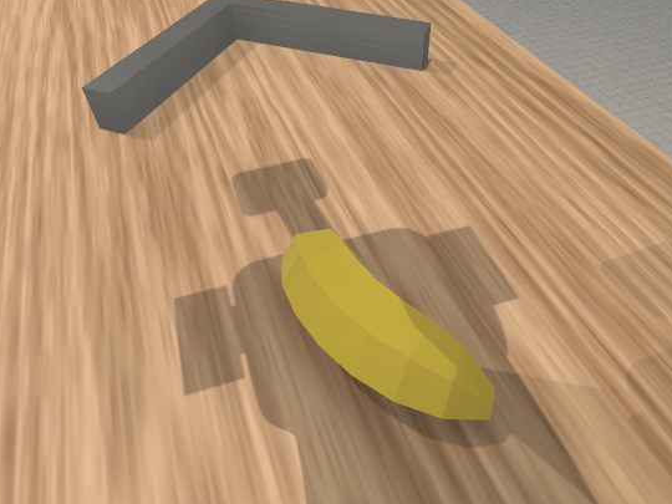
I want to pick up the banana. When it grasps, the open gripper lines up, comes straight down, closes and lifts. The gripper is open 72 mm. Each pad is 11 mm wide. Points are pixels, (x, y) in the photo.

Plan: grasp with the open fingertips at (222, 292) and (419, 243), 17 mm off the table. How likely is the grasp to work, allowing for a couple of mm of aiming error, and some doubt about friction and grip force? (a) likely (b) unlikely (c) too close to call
c
